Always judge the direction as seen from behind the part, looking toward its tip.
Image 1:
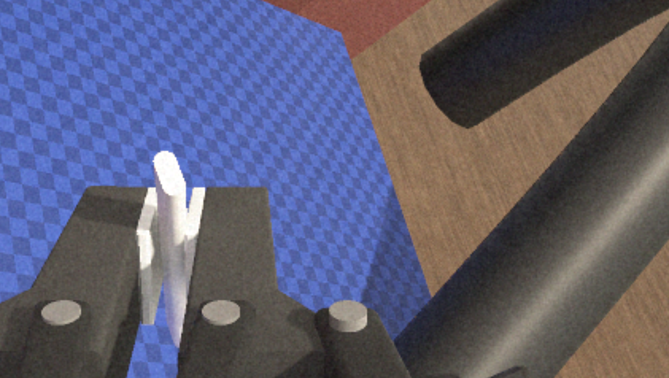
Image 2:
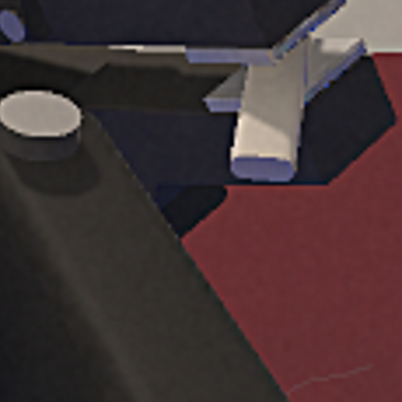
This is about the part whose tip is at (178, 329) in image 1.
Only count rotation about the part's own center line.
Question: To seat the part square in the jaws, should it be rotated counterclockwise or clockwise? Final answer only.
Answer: clockwise
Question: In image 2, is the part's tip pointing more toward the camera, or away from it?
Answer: toward
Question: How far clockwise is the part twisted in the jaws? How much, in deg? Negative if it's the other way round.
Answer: -22
